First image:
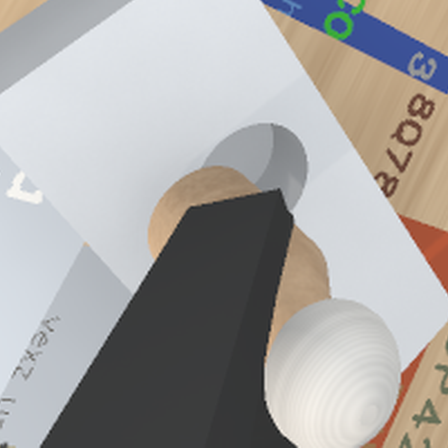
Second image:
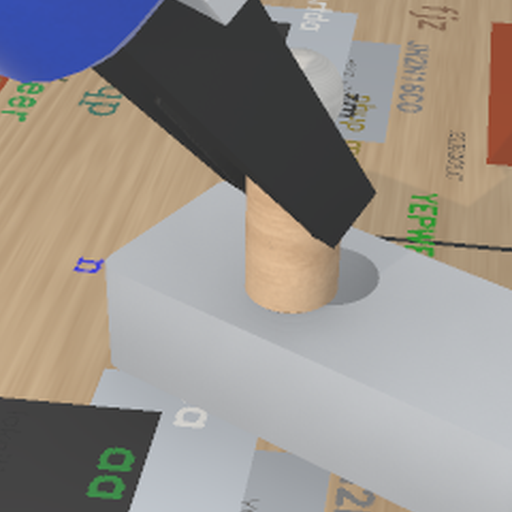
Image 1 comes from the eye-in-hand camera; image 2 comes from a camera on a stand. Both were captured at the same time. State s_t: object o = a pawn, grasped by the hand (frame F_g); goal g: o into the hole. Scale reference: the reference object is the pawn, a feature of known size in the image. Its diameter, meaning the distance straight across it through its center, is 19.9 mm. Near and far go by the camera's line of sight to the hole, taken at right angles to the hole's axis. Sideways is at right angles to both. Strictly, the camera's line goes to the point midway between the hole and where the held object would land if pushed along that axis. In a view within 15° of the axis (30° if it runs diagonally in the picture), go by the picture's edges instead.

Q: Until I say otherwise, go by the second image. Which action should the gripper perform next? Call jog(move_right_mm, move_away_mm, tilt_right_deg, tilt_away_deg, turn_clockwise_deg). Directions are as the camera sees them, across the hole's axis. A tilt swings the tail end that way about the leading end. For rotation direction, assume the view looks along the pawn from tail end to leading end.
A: jog(7.9, 7.5, -1, 0, 0)
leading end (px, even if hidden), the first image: (203, 219)
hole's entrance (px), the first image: (253, 182)
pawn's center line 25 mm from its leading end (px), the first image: (263, 290)
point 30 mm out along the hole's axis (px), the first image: (331, 256)
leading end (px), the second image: (291, 286)
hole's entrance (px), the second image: (328, 275)
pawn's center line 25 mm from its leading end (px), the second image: (295, 187)
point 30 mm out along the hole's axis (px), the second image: (333, 157)
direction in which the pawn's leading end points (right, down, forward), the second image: [-0.09, 0.84, 0.53]
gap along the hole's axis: 2.0 mm
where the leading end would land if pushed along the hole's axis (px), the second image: (291, 294)
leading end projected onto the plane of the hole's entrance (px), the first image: (199, 214)
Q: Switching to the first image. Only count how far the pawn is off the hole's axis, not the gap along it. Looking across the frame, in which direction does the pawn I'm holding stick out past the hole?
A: To the left.
